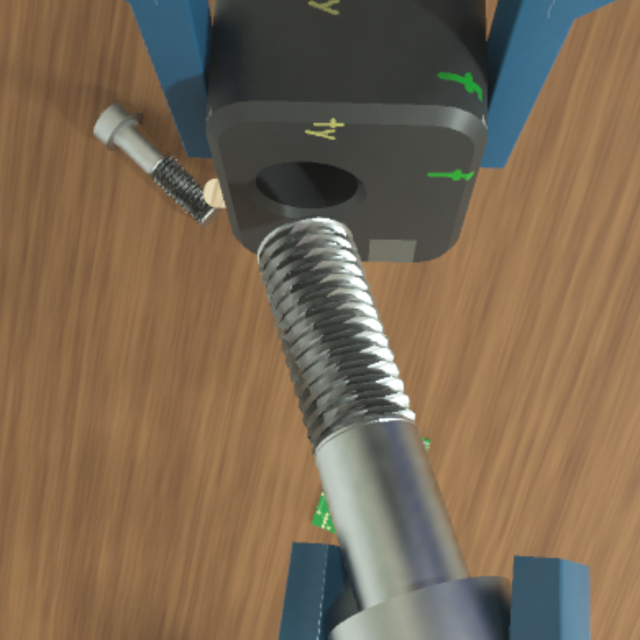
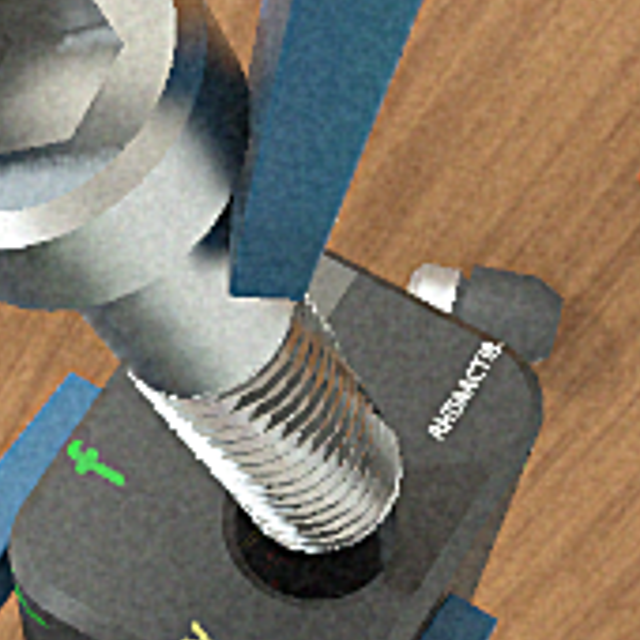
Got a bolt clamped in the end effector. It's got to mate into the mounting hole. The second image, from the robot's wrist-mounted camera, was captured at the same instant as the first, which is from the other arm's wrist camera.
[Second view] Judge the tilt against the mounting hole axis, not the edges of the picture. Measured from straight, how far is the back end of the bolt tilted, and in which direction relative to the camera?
4.9°, toward the camera

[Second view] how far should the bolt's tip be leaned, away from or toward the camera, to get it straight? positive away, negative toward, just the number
-4.9°

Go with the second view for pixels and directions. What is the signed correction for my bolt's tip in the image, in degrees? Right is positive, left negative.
-20.3°
